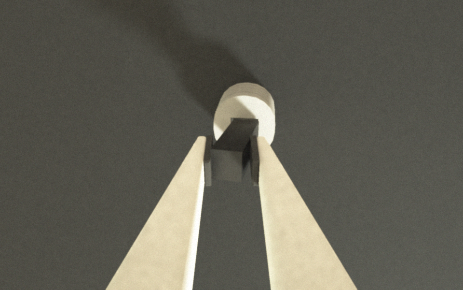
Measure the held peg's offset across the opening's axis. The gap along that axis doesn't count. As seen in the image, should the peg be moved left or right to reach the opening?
Left

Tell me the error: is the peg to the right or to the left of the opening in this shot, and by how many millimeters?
To the right, 1 millimeter

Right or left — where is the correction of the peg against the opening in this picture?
Left

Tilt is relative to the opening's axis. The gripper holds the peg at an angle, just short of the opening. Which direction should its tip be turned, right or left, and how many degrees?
Left, 8 degrees

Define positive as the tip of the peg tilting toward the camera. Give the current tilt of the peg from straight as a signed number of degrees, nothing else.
-4

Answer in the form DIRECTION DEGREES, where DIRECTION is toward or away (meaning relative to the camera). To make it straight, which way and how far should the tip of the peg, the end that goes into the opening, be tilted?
toward 4
